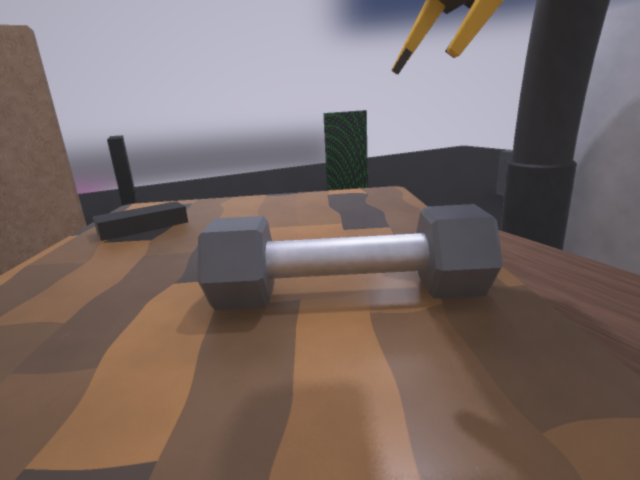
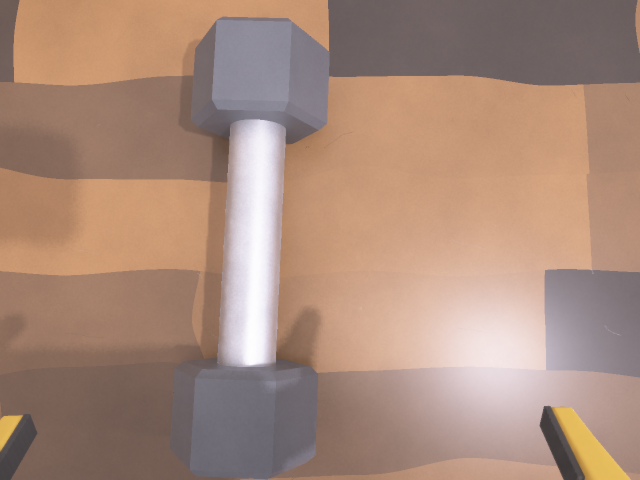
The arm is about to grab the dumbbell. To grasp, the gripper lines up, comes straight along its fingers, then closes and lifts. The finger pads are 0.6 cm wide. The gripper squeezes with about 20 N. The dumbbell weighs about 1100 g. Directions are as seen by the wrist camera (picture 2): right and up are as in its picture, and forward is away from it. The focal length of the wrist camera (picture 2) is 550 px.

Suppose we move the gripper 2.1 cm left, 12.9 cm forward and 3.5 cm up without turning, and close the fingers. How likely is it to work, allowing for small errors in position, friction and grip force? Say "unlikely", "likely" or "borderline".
likely

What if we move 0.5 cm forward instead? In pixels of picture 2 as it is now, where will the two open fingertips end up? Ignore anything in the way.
(46, 415) and (531, 407)

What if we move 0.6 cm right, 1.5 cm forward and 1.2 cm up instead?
(92, 351) and (541, 343)

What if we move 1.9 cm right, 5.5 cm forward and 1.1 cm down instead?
(186, 400) and (529, 395)

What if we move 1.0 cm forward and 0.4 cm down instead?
(57, 424) and (523, 416)
